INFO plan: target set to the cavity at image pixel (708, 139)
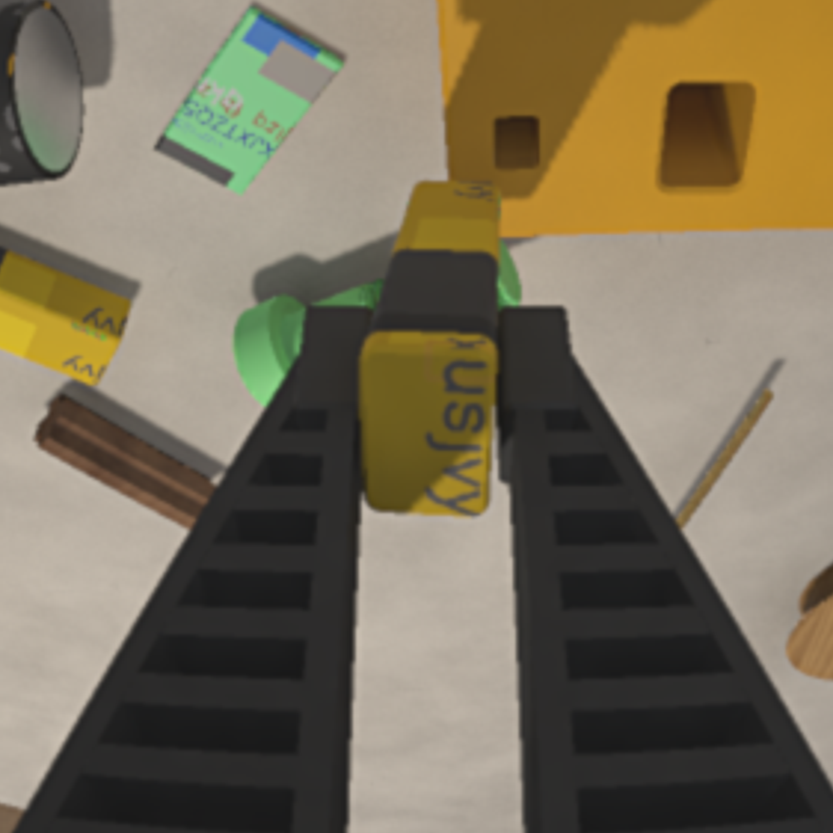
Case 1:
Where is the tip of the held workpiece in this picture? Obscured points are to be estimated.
(455, 241)
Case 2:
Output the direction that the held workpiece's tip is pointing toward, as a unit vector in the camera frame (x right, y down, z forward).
[0.07, -0.43, 0.90]
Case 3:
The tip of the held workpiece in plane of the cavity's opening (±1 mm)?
no
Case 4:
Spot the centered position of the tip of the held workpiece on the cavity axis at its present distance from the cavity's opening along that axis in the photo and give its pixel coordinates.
(723, 185)
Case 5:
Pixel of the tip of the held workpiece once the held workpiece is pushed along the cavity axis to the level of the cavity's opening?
(454, 193)
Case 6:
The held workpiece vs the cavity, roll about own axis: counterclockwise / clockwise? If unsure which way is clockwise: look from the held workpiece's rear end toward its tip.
clockwise
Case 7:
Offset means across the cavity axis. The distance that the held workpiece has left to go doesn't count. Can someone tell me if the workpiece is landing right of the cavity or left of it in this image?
It's landing left of it.
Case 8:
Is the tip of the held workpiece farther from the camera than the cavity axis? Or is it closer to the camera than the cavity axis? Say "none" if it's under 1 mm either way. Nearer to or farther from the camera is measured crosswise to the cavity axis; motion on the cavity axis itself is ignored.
farther
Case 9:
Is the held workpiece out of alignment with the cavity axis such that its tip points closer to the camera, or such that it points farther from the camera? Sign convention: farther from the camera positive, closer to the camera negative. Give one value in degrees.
22
